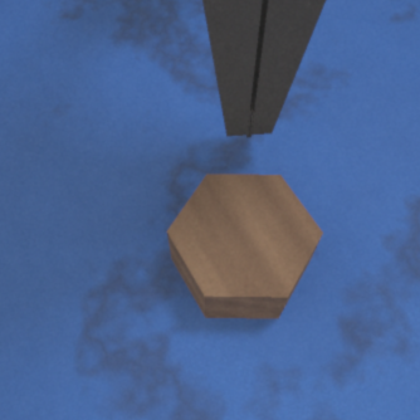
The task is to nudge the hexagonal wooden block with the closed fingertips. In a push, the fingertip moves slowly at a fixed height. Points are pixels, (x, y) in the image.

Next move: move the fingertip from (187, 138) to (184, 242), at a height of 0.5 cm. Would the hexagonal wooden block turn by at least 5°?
Yes
